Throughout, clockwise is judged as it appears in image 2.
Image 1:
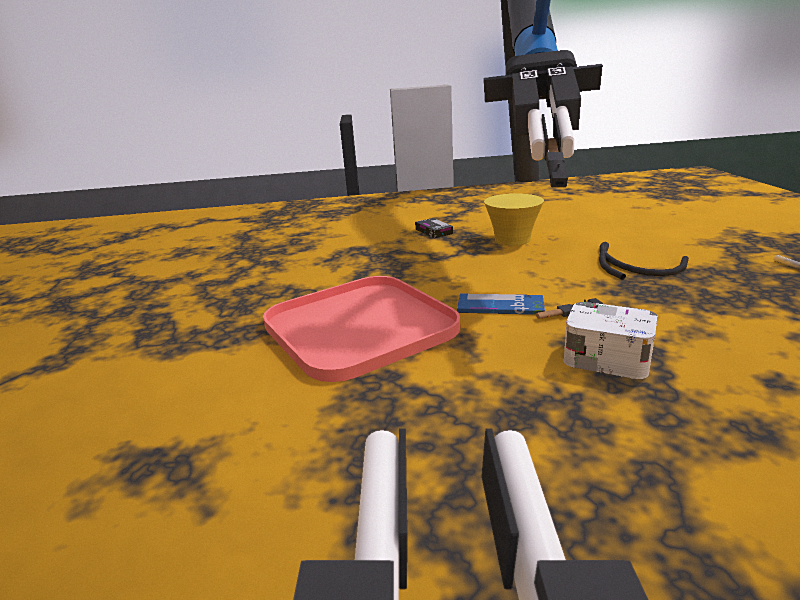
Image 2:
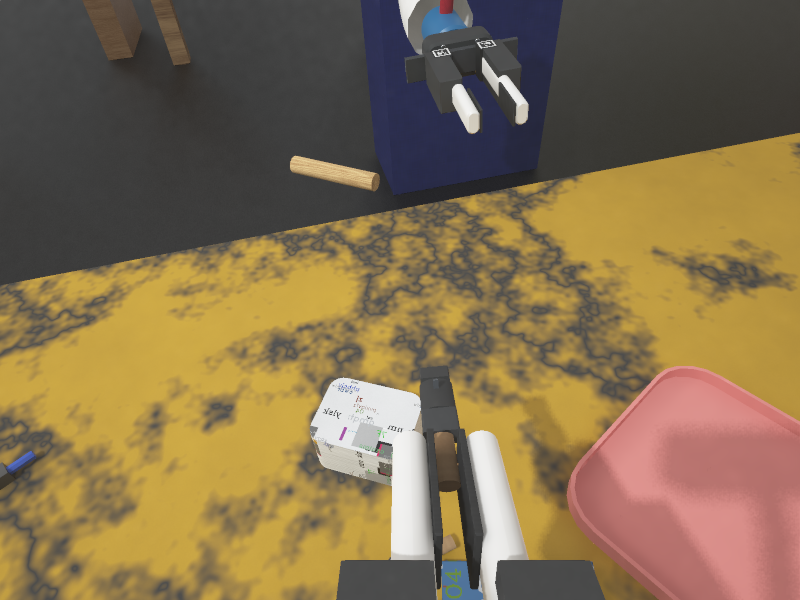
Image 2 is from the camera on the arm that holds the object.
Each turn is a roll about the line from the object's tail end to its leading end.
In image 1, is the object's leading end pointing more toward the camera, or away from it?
toward
